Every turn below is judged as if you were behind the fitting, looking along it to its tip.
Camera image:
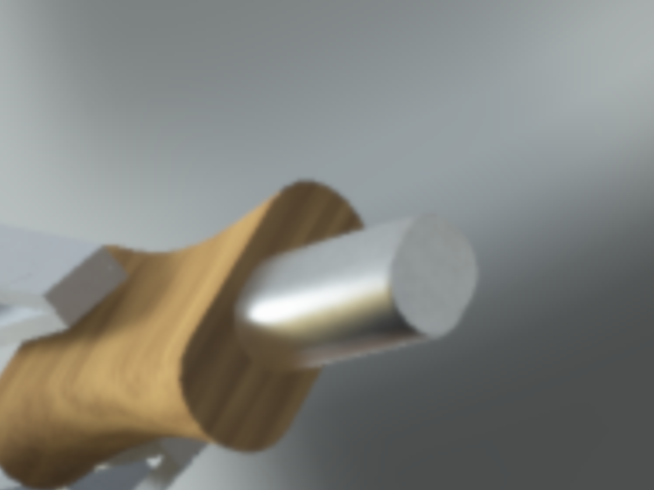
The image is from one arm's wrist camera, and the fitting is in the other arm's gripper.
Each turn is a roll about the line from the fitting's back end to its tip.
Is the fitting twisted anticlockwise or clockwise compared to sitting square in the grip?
Clockwise
